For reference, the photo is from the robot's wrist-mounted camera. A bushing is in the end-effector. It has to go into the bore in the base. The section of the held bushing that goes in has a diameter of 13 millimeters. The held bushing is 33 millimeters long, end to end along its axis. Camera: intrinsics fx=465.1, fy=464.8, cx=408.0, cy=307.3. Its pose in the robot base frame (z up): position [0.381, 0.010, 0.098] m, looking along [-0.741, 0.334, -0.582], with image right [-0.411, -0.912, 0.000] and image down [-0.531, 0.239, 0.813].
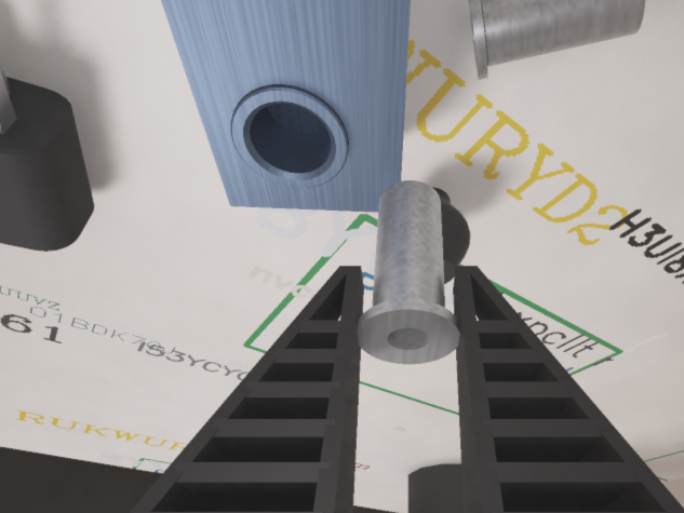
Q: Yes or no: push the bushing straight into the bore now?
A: No. Shift the bushing 26.0 mm left and 3.4 mm to the near side. Then slide it straight in.
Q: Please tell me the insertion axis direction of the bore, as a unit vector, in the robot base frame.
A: [0.00, 0.00, -1.00]
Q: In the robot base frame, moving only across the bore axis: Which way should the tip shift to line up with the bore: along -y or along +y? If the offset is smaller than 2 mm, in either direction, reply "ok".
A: +y
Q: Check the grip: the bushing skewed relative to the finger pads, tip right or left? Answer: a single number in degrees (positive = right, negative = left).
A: 1
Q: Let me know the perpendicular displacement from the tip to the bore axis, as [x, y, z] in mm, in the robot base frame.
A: [17.8, 19.3, 0.0]
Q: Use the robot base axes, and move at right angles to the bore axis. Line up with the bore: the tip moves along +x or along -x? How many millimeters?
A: +x, 17.8 mm
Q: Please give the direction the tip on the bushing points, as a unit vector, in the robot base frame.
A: [0.00, -0.01, -1.00]
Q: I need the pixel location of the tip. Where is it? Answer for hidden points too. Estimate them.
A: (409, 204)
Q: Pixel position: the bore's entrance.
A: (290, 143)
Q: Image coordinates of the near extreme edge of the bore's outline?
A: (289, 107)
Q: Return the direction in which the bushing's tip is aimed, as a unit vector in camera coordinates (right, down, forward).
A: [0.01, -0.81, 0.58]
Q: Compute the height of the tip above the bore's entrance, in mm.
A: 9.4 mm
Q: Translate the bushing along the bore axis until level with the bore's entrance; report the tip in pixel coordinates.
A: (409, 176)
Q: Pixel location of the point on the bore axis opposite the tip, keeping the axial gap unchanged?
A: (283, 172)
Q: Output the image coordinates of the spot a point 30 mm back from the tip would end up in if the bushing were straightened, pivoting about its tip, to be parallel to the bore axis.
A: (410, 323)
